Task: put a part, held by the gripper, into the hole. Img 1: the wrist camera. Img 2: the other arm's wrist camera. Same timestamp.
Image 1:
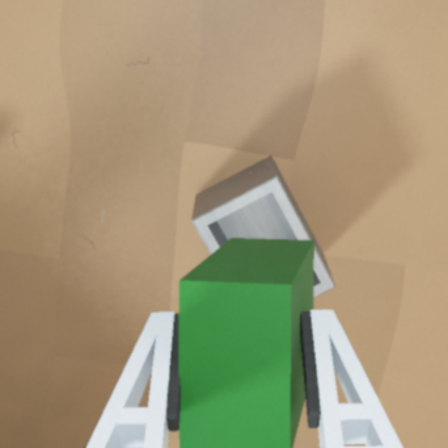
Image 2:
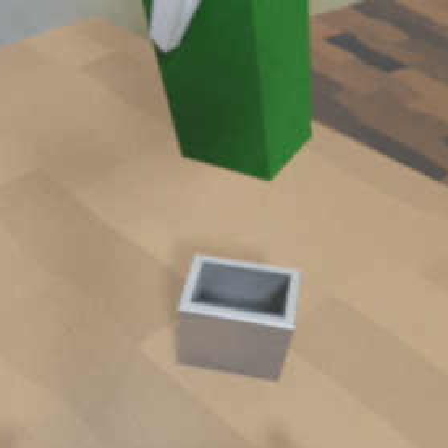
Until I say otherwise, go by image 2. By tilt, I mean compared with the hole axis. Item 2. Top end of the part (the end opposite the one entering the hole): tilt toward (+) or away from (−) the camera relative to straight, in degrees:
5°

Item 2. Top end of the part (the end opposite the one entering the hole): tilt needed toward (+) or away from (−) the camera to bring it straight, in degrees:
-5°

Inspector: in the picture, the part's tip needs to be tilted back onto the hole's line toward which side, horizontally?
Left

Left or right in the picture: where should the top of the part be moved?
Right

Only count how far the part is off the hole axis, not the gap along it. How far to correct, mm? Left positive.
-4.6 mm

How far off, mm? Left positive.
4.6 mm

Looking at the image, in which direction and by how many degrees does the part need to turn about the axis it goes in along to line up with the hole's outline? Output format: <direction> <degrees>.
counterclockwise 27

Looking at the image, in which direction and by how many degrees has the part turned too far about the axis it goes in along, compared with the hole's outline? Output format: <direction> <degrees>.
clockwise 27

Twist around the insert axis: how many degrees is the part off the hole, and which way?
27°, clockwise

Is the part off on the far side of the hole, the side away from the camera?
Yes

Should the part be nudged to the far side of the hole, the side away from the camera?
No
